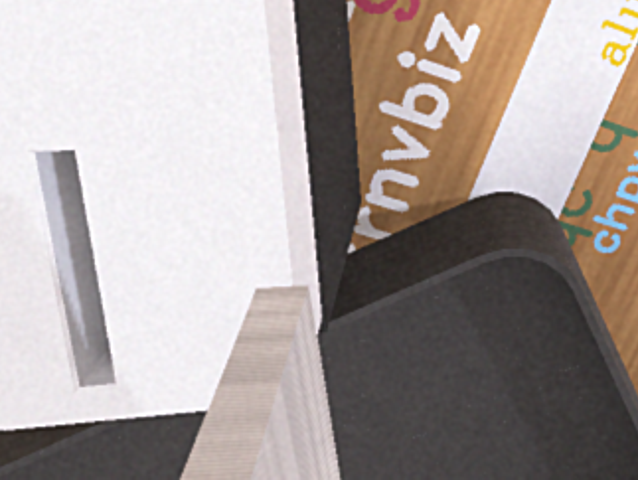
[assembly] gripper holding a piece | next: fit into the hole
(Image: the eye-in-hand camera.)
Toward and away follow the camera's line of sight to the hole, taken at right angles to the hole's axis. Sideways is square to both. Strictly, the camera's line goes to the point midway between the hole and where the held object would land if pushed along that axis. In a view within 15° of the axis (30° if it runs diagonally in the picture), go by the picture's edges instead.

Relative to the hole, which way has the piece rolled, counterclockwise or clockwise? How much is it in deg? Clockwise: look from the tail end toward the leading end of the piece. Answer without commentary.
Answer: Clockwise, 1°
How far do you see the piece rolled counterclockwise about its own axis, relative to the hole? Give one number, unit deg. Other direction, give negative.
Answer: -1
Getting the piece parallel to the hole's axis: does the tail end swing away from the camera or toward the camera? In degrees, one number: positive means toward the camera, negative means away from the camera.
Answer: +11
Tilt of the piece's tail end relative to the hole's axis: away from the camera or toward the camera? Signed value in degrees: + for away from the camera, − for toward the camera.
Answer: +11
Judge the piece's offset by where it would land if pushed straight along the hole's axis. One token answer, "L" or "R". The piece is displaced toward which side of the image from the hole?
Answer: R
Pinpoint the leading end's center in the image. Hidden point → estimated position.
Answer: (306, 413)
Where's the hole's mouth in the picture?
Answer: (75, 275)
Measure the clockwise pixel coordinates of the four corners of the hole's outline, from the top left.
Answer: (31, 153), (72, 151), (114, 386), (77, 389)
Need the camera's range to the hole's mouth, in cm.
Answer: 13.9 cm
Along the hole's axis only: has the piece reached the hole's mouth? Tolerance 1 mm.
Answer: No
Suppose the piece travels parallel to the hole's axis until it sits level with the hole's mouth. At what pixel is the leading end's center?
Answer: (346, 265)
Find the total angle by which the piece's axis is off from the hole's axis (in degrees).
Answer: 12°
